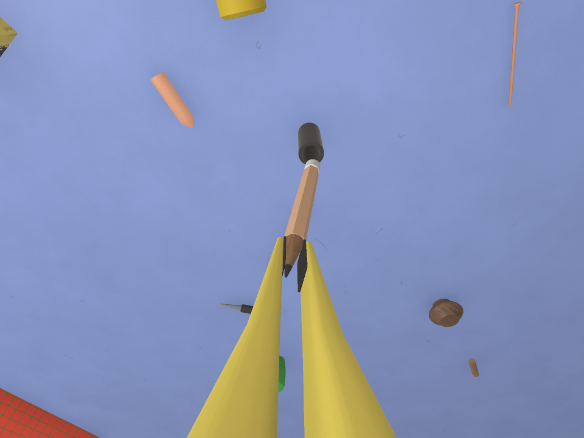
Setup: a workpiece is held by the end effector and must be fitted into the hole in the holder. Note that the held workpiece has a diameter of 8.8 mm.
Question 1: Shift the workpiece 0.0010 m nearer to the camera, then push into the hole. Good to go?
No. Swing the workpiece's rear end 8° to the right and 3° further from the camera, pivoting on its leading end. Then make that move, and push it straight in.
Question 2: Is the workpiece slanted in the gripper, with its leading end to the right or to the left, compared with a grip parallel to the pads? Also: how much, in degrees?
Right, 8°
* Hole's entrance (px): [311, 154]
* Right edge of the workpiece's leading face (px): [318, 165]
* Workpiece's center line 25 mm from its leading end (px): [308, 183]
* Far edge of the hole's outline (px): [312, 162]
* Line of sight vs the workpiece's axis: 22°
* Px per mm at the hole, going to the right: 1.6
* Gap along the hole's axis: 0.0155 m
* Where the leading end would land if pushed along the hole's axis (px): [311, 155]
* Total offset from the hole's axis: 0.0010 m
